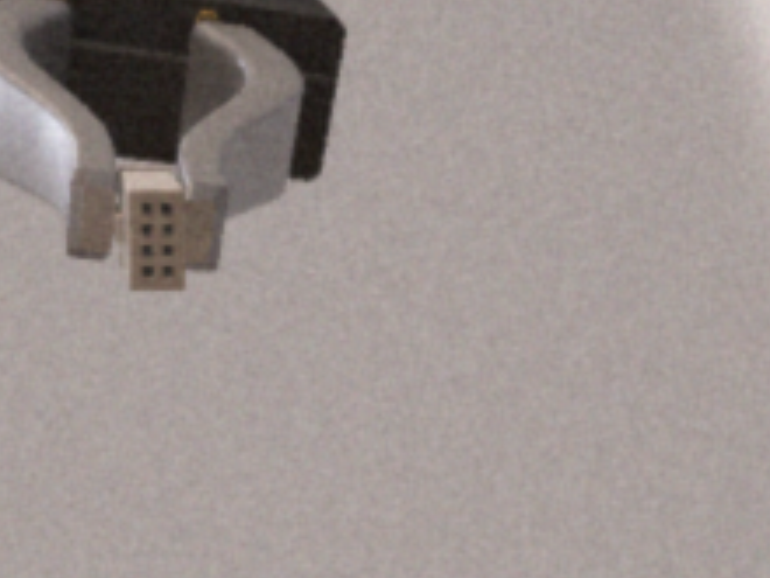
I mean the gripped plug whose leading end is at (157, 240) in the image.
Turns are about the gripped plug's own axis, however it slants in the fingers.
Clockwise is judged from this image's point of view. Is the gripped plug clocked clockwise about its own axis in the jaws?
No
